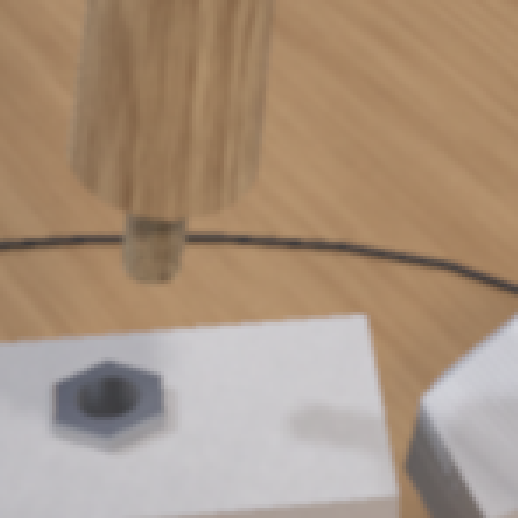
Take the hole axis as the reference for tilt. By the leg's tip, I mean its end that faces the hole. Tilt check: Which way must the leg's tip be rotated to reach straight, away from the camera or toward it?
The tip must be rotated 7.8° toward the camera.
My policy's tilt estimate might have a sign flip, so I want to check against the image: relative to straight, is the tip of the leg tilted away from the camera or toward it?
The tip is tilted away from the camera.
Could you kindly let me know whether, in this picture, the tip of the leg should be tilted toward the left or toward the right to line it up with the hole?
The tip should be tilted toward the right.
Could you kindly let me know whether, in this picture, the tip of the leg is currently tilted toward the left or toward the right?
The tip is tilted toward the left.
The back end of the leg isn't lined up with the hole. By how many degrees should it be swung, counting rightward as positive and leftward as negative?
-7.9°
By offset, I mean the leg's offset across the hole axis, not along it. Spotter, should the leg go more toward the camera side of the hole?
Yes
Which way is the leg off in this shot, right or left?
It's off to the right.
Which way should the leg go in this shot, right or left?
It should go left.
